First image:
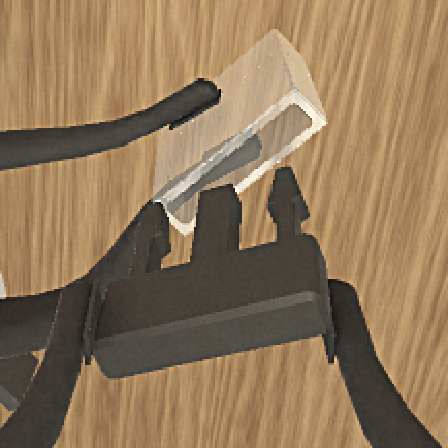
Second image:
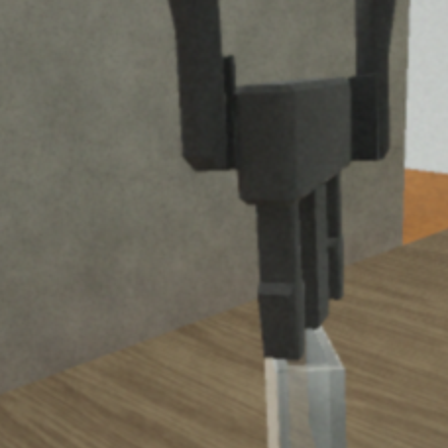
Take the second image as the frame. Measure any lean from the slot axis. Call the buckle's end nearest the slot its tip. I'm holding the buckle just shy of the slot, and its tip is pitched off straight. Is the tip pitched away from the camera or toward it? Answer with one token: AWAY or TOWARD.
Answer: AWAY
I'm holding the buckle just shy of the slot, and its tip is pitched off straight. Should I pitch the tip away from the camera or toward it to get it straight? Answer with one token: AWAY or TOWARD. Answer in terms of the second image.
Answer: TOWARD
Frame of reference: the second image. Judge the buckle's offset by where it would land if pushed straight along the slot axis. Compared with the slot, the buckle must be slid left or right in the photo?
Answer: Left
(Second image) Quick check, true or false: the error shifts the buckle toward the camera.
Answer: True
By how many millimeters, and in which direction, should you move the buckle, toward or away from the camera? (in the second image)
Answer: 6.0 mm away from the camera
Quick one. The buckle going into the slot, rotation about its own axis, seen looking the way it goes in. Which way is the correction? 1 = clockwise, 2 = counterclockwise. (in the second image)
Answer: 2
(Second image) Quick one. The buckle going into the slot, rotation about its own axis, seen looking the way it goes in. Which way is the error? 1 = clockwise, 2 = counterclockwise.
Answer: 1
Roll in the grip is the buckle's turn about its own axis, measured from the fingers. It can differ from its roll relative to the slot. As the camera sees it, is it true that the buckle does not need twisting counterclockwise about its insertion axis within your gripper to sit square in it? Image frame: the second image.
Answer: Yes
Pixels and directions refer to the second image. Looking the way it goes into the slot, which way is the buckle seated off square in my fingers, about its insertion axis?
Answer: Counterclockwise
